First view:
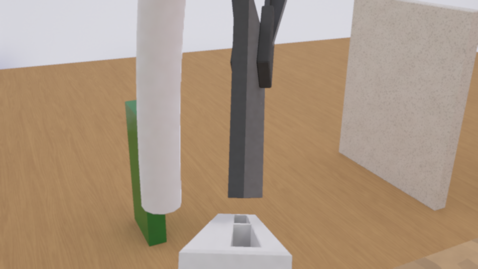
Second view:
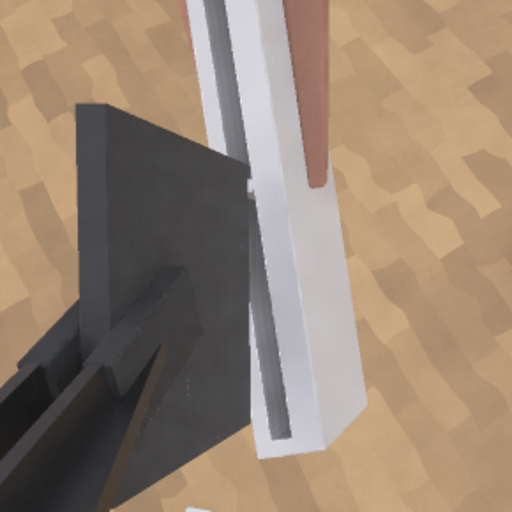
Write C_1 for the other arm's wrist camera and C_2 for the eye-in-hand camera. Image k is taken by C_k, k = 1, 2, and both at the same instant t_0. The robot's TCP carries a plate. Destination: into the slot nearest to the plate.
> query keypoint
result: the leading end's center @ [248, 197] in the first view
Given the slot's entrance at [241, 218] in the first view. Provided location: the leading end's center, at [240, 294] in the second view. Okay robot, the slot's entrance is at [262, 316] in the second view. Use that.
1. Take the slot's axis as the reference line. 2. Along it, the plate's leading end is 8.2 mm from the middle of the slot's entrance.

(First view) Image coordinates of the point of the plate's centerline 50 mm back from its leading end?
[251, 72]
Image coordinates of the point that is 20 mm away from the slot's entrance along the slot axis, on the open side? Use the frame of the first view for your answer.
[242, 168]
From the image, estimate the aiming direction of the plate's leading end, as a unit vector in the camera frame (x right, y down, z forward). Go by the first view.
[-0.03, 0.99, -0.13]
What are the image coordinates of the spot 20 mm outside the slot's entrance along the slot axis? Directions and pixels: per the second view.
[237, 321]
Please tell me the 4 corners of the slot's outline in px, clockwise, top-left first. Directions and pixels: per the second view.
[233, 193], [253, 190], [291, 437], [271, 440]
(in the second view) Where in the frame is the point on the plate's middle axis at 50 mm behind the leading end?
[154, 302]
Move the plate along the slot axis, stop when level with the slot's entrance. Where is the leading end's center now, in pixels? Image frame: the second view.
[250, 293]
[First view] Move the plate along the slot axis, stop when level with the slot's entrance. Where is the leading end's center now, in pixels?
[247, 219]
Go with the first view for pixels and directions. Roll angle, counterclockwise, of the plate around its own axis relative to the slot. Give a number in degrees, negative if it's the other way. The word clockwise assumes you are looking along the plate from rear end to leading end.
-8
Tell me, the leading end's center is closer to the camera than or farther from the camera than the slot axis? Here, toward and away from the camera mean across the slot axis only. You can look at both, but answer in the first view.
closer
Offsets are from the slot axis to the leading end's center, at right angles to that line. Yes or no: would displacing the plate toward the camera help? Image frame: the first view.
No
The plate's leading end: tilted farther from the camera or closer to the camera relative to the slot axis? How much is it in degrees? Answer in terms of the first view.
0 degrees
